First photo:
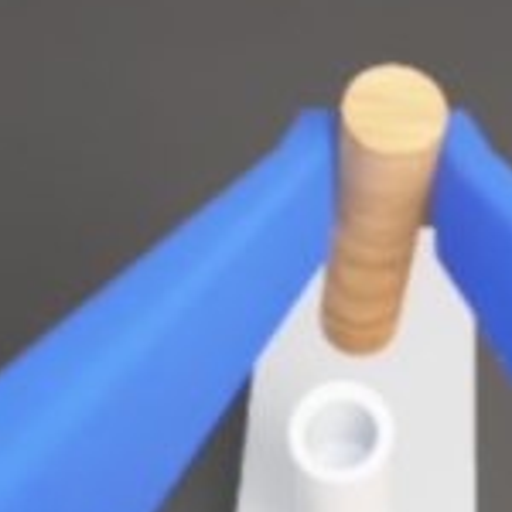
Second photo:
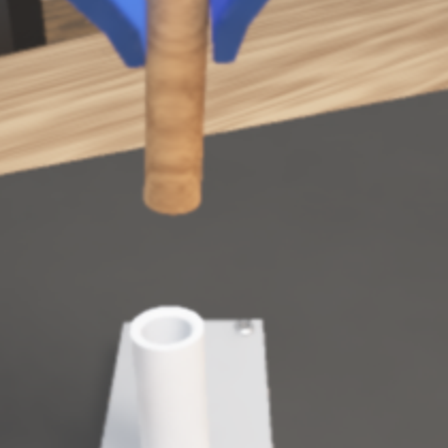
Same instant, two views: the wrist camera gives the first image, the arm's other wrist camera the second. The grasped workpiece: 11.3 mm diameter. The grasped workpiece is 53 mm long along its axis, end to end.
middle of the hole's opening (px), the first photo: (341,430)
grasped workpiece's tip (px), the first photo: (358,317)
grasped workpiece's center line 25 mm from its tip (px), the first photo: (373,232)
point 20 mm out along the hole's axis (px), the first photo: (339,366)
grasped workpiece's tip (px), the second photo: (172,199)
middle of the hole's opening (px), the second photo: (166,327)
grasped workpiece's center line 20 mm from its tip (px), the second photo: (174,109)
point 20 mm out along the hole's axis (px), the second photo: (161,246)
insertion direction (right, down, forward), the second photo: [0.05, 0.90, 0.43]
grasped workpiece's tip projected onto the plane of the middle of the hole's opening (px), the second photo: (179,321)
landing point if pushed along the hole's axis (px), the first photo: (359,416)
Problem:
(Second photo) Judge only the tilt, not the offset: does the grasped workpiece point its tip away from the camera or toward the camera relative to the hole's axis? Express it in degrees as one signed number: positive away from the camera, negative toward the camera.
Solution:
6
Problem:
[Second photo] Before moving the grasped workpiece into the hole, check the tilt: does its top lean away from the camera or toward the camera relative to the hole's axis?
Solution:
toward
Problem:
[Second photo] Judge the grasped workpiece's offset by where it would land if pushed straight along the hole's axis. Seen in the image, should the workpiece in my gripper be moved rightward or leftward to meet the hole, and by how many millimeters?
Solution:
Leftward, 2.9 mm
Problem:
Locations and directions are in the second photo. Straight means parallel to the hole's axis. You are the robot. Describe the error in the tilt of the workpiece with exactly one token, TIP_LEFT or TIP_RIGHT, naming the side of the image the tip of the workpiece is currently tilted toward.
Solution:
TIP_LEFT
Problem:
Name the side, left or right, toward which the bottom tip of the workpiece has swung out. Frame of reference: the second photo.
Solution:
left
